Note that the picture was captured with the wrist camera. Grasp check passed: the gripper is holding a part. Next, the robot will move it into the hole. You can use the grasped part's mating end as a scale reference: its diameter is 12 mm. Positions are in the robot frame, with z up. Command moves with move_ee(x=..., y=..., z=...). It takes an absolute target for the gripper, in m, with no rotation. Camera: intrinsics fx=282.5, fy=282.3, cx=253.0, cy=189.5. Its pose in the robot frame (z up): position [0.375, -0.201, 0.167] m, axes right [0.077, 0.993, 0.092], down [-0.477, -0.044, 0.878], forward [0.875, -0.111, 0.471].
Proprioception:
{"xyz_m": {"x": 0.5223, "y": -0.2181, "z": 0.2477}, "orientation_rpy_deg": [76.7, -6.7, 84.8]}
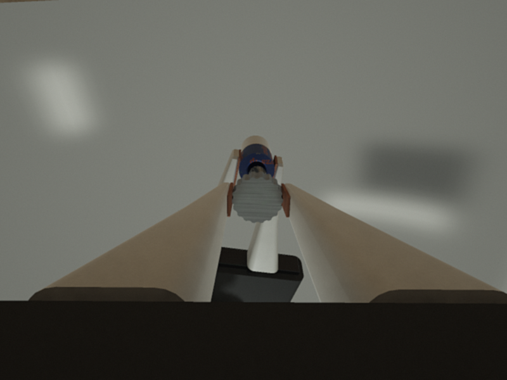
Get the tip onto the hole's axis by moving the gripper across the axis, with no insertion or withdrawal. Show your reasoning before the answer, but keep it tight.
Now at {"x": 0.5223, "y": -0.2181, "z": 0.2477}
Move by {"x": 0.0001, "y": -0.0004, "z": -0.0016}
x: 0.5223 + 0.0001 = 0.5224
y: -0.2181 - 0.0004 = -0.2185
z: 0.2477 - 0.0016 = 0.2461
So: move_ee(x=0.5224, y=-0.2185, z=0.2461)
